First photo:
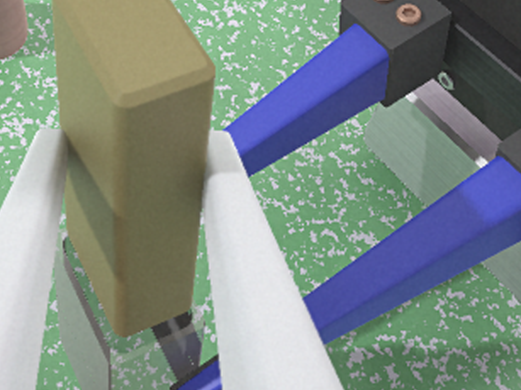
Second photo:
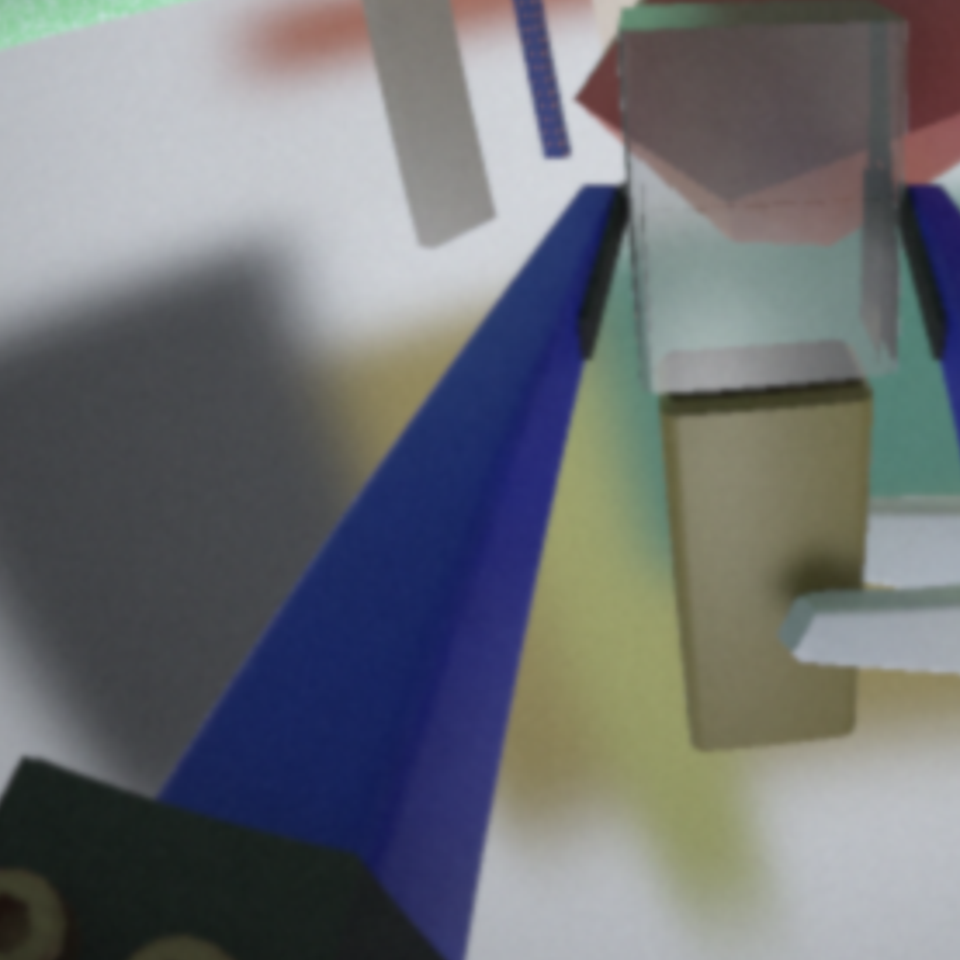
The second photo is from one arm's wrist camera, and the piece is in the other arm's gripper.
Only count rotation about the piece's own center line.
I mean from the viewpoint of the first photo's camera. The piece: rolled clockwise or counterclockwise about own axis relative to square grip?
counterclockwise

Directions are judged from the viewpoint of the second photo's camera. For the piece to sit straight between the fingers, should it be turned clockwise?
no

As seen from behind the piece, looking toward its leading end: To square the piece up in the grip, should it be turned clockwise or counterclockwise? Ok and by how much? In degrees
clockwise, 25 degrees

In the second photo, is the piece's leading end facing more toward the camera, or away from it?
toward

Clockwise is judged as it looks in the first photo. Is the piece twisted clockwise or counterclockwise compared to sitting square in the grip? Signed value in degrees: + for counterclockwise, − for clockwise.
+25
